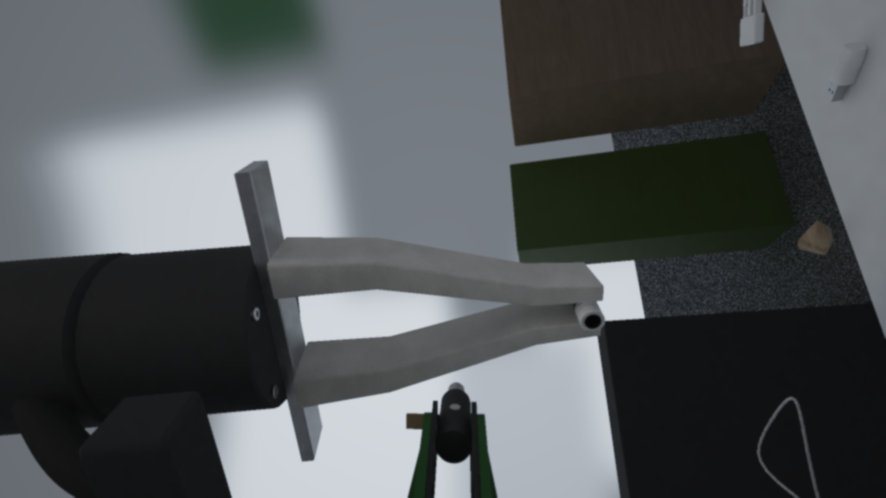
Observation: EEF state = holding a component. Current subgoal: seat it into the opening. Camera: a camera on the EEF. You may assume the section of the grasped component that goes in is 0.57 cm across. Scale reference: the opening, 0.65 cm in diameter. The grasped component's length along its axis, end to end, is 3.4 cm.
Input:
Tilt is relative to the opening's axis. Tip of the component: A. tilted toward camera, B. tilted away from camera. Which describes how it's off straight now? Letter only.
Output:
B
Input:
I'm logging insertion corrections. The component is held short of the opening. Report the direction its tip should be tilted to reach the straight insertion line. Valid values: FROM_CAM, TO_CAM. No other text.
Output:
TO_CAM
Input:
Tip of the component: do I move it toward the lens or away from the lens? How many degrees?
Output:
Toward the lens, 14°
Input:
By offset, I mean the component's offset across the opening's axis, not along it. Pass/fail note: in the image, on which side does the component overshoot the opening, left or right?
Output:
Left
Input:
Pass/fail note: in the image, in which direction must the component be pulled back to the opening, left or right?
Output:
Right
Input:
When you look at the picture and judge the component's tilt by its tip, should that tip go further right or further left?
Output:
The tip should go further right.
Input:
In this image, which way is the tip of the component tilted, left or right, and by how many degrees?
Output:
Left, 4 degrees
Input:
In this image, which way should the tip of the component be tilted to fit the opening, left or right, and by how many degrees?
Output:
Right, 4 degrees
